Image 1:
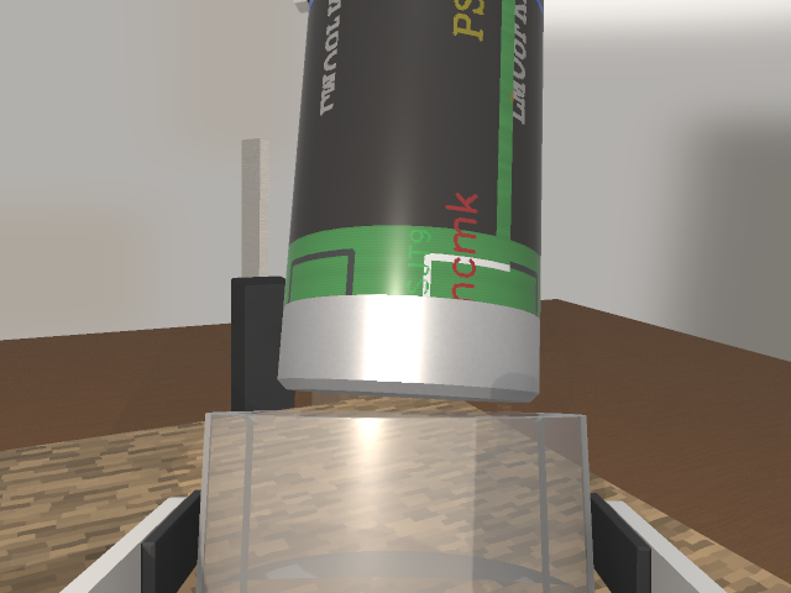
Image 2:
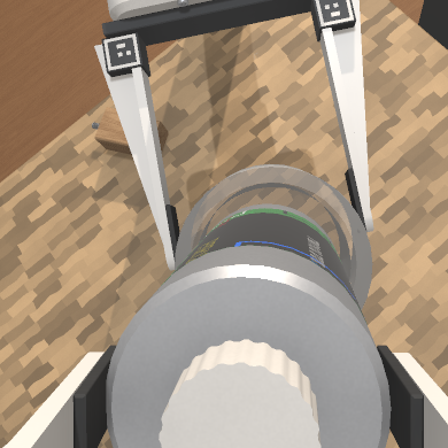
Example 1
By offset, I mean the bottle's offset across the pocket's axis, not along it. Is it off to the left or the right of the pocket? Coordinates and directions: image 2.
left
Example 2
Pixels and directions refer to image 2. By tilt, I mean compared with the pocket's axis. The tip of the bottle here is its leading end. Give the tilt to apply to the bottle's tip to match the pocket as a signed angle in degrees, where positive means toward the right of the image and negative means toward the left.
-2.7°
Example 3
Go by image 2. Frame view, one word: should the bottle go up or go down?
up
